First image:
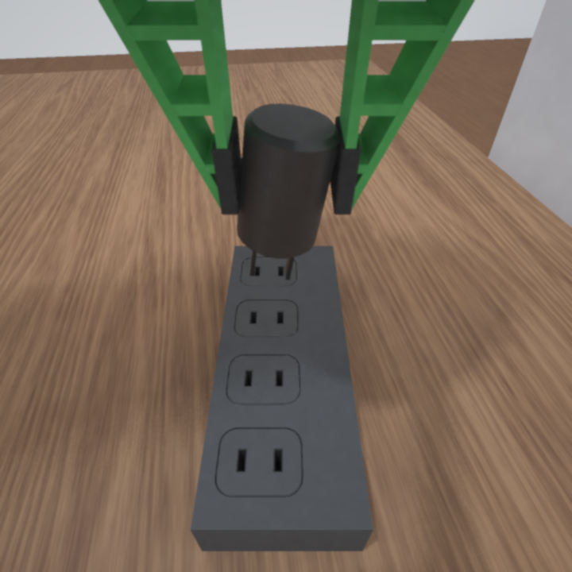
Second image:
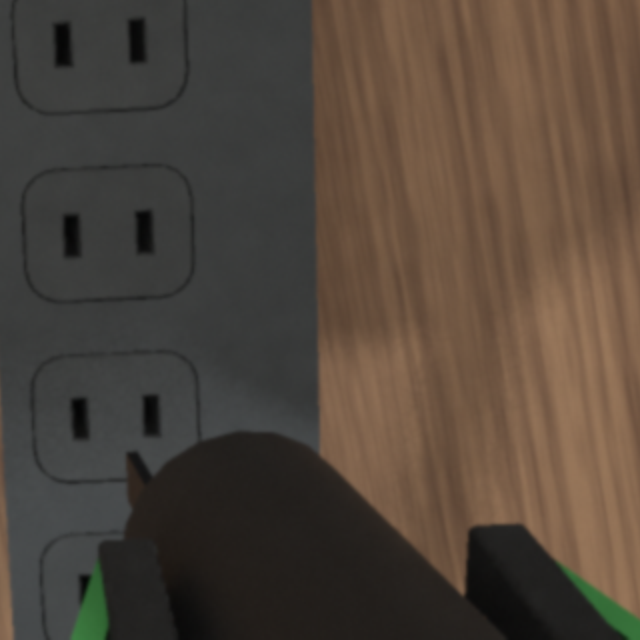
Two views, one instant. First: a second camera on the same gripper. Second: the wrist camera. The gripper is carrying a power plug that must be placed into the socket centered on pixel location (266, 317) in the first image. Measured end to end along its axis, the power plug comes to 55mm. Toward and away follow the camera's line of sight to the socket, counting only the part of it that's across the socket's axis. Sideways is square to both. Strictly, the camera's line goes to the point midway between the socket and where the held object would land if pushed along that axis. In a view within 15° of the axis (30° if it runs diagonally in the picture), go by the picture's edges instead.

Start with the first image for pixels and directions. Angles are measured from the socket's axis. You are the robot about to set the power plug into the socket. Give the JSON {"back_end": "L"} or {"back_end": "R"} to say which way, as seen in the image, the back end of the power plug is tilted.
{"back_end": "R"}
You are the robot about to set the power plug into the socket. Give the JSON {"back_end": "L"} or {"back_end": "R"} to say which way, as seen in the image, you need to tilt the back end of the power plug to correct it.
{"back_end": "L"}
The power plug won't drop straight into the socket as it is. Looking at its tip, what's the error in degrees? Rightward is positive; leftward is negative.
-8°
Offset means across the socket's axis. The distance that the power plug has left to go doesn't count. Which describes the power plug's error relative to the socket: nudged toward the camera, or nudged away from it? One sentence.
It's nudged toward the camera.
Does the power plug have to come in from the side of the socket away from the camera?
No
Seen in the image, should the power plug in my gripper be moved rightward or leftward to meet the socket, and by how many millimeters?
Leftward, 2 mm
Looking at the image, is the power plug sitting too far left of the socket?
No
